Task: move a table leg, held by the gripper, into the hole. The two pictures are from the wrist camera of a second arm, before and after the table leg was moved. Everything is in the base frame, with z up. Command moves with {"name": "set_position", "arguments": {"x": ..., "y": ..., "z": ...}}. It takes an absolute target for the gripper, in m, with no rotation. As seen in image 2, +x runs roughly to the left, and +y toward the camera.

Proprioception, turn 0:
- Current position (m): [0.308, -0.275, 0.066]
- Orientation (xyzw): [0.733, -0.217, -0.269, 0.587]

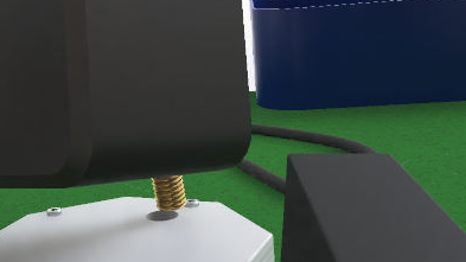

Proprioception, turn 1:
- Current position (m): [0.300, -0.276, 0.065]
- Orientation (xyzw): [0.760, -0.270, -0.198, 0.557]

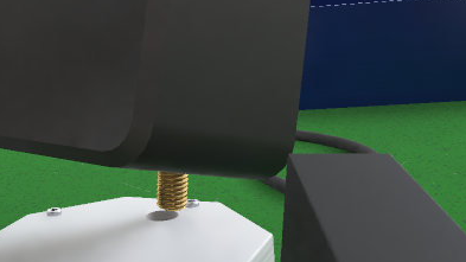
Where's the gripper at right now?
[0.300, -0.276, 0.065]
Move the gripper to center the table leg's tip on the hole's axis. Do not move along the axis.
{"name": "set_position", "arguments": {"x": 0.303, "y": -0.276, "z": 0.065}}
